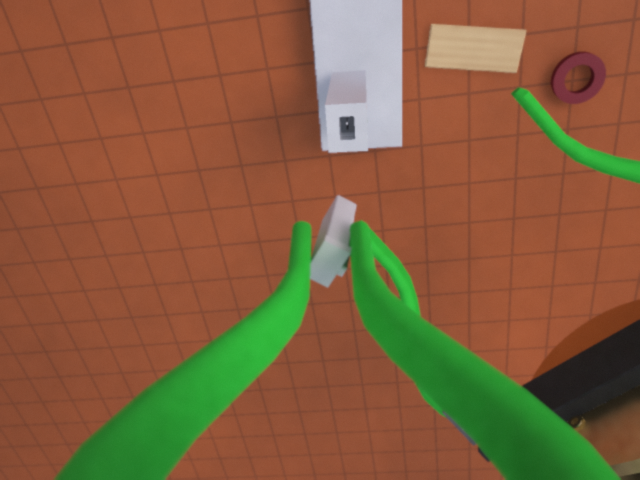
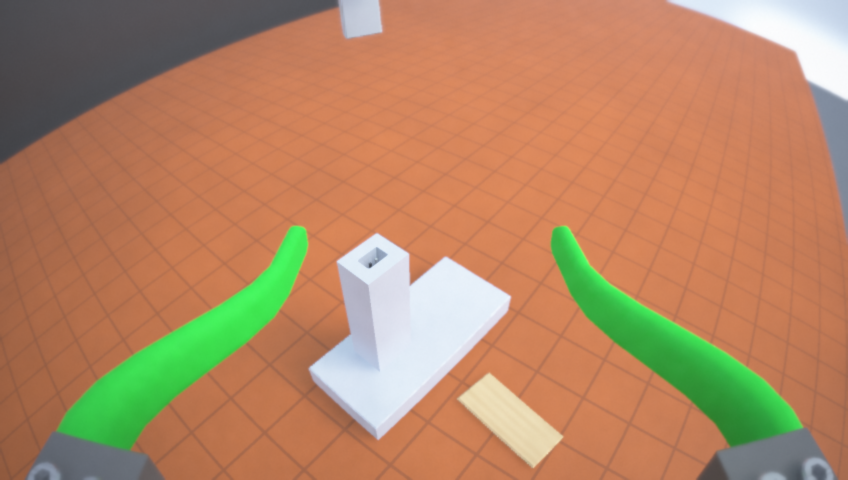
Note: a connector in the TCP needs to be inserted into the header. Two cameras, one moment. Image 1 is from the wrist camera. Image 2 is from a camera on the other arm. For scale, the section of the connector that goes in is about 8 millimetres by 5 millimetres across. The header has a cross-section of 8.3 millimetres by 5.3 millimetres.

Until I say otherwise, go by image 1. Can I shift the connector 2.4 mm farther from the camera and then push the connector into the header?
No. Swing the connector's tail end 5 deg right, pivoting on its tip. Roll it 31 deg counterclockwise, as seen from its tail end. Then make that move, and guide it straight in.
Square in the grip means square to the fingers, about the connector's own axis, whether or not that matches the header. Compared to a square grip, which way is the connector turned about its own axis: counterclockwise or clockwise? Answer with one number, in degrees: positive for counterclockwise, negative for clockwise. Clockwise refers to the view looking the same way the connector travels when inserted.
-27
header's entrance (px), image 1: (347, 128)
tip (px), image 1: (339, 212)
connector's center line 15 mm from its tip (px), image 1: (330, 247)
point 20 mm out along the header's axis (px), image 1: (345, 149)
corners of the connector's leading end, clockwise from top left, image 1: (337, 193), (357, 204), (340, 230), (321, 220)
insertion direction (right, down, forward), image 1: [0.06, -0.51, 0.86]
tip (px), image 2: (362, 33)
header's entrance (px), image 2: (372, 257)
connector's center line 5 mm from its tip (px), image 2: (359, 12)
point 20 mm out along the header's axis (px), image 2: (367, 205)
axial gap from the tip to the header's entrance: 67.2 mm
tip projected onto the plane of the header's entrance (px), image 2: (378, 253)
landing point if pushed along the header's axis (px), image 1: (346, 121)
